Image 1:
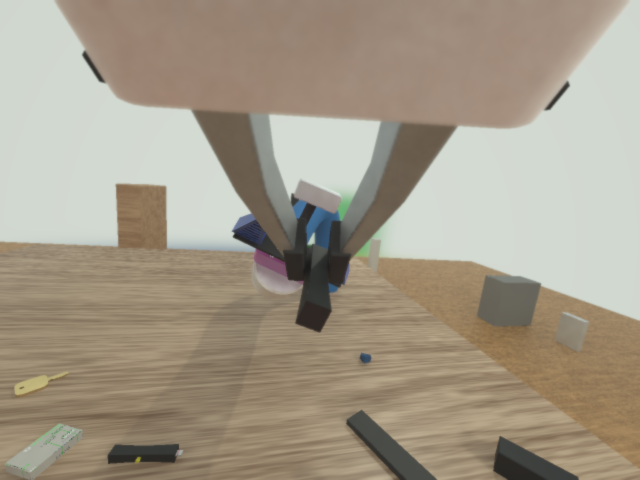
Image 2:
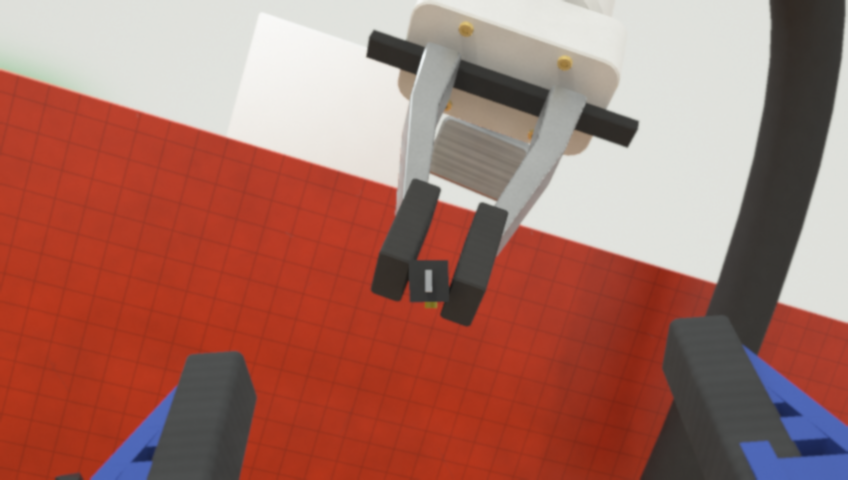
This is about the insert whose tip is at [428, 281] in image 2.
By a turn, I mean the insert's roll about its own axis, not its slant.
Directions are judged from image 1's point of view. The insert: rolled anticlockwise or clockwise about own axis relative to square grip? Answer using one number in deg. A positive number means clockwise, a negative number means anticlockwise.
20.4
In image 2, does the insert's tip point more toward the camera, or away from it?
toward
